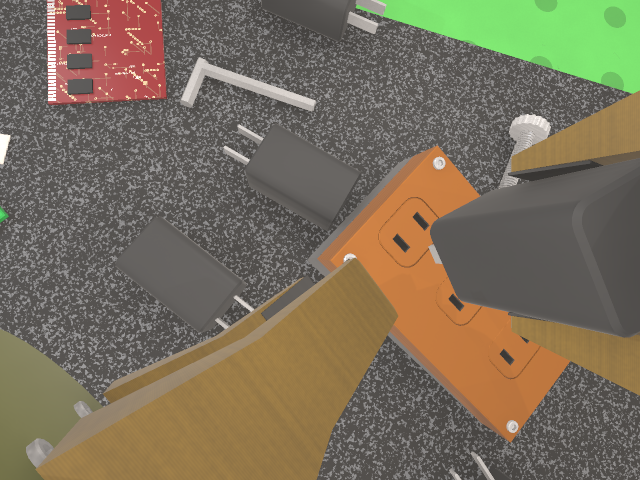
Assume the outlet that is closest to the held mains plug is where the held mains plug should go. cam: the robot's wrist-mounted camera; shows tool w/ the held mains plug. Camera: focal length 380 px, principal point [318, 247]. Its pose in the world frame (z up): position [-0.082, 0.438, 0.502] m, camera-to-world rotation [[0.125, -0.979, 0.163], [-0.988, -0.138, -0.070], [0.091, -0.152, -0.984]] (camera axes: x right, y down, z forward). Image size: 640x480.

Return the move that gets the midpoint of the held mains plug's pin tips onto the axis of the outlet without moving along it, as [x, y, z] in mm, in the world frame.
[5.5, 0.0, 0.7]

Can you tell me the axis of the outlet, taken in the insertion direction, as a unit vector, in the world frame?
[0.13, 0.18, -0.97]

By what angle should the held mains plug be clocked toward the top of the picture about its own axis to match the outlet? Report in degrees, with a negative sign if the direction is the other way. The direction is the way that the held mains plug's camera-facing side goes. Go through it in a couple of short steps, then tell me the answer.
Across its tip, its midline runs from [444, 237] to [451, 254]
Matched to the outlet, that would run from [442, 239] to [453, 252]
So it's rolled about 20° toward the top of the picture
Final answer: -20

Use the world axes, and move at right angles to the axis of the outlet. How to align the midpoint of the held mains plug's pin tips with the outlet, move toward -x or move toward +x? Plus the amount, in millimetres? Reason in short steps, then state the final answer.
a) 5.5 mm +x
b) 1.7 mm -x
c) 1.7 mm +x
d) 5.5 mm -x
Move toward the bottom of the picture ≈ -5.5 mm, along [-0.97, -0.17, -0.16]
Move further from the camera ≈ 1.0 mm, along [0.20, -0.97, -0.16]
x: -5.5 × -0.97 + 1.0 × 0.2 = 5.5 mm
Final answer: a

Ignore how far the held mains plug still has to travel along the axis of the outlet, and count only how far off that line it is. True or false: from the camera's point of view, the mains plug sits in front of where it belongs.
True

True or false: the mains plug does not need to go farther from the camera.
False

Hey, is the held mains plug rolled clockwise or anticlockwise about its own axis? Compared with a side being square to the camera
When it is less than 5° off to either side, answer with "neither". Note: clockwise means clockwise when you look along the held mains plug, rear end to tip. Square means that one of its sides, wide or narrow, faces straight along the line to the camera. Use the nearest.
anticlockwise

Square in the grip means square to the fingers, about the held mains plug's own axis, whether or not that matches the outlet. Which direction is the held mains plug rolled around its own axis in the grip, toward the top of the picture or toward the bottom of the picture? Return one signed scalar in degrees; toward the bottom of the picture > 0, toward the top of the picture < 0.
26

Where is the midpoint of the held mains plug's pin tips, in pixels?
[448, 245]

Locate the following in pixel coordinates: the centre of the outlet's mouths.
[411, 232]

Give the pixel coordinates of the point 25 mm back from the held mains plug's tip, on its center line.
[500, 245]

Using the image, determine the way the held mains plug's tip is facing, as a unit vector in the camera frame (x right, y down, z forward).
[-0.25, 0.00, 0.97]

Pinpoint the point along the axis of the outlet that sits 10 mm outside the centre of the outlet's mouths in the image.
[423, 231]

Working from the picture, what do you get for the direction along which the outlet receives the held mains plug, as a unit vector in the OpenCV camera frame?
[-0.25, -0.01, 0.97]

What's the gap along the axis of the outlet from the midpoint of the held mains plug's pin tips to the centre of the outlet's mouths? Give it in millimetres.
27.1 mm

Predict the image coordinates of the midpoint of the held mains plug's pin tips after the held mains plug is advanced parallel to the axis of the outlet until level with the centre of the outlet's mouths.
[409, 245]

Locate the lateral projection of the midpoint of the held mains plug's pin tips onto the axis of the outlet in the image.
[450, 229]
